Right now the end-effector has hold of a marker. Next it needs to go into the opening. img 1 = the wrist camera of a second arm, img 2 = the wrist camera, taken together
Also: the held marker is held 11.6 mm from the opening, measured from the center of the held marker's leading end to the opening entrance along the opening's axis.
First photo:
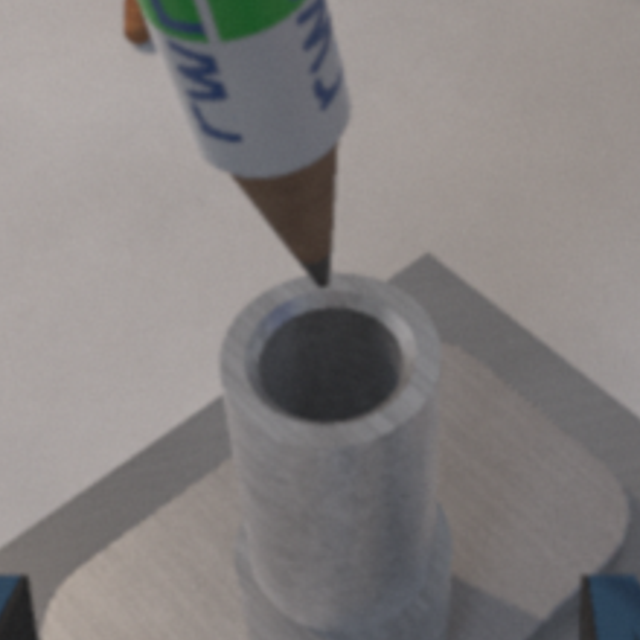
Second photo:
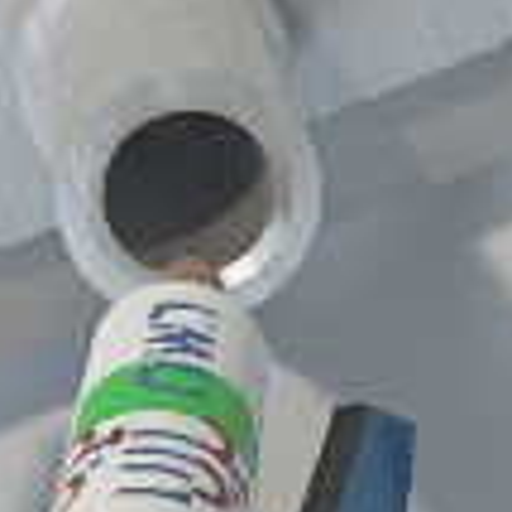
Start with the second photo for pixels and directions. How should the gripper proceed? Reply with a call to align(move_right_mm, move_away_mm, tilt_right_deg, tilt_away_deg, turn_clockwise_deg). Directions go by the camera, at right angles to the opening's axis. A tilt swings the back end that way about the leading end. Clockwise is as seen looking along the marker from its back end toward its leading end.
align(0.5, -0.4, 9, 1, 0)
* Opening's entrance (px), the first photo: [330, 355]
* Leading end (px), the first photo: [323, 282]
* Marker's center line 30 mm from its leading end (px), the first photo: [249, 46]
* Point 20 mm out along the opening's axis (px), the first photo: [321, 214]
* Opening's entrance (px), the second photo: [190, 199]
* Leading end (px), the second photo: [198, 252]
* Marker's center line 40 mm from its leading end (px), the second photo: [161, 468]
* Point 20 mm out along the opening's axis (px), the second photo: [214, 282]
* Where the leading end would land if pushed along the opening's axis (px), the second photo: [185, 205]
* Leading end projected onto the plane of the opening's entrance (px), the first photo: [328, 360]
